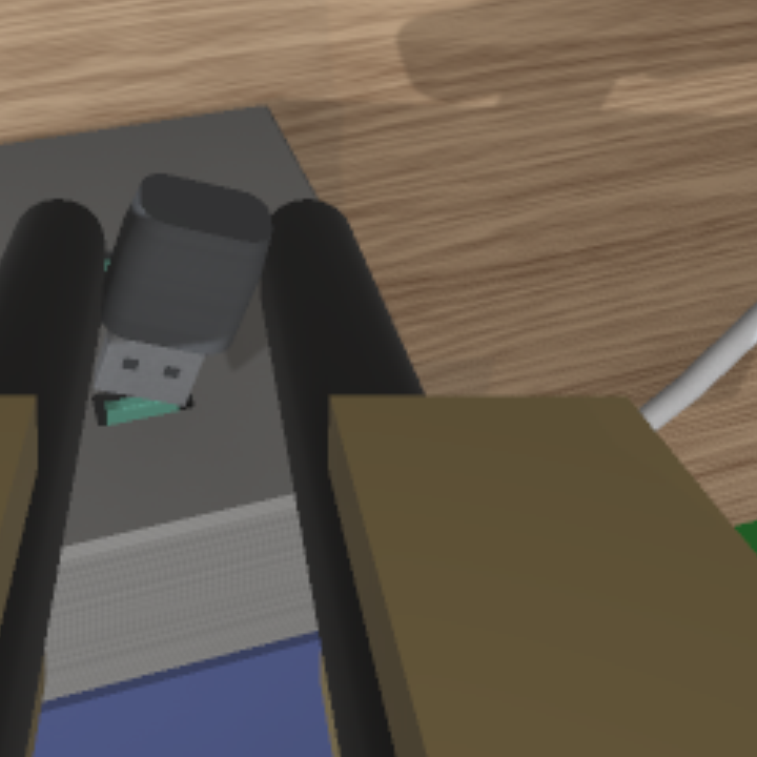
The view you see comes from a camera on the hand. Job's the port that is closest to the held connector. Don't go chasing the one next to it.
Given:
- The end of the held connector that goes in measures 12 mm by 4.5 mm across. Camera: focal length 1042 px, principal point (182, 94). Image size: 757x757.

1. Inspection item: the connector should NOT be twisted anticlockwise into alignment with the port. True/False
False

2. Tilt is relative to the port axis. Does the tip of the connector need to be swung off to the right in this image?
Yes.

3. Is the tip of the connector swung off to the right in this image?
No.

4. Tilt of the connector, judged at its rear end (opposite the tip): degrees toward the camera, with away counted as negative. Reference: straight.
-2°

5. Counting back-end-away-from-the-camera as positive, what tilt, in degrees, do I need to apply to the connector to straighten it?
-2 degrees
